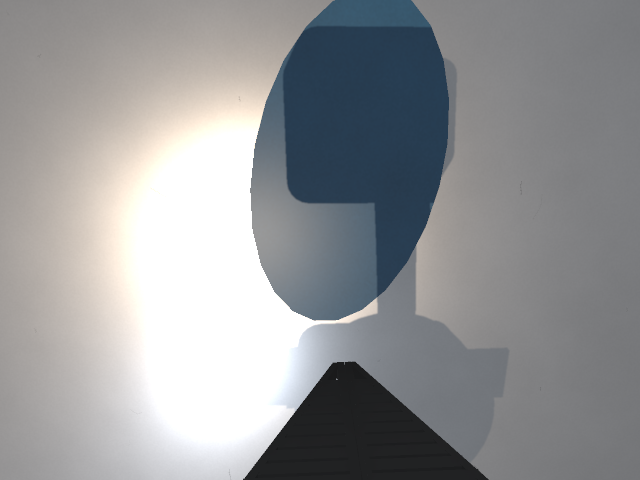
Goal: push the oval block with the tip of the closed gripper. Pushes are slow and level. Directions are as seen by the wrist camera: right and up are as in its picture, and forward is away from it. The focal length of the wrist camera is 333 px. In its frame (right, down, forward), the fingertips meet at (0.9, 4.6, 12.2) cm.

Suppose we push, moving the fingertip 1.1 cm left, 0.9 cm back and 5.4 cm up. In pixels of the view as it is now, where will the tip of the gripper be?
(314, 218)

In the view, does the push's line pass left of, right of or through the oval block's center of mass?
Left of it

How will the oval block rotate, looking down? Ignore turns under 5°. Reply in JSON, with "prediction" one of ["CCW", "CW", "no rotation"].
{"prediction": "CW"}

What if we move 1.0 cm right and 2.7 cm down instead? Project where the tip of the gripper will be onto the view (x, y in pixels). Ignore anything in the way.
(371, 442)

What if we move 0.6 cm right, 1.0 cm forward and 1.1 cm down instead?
(357, 386)
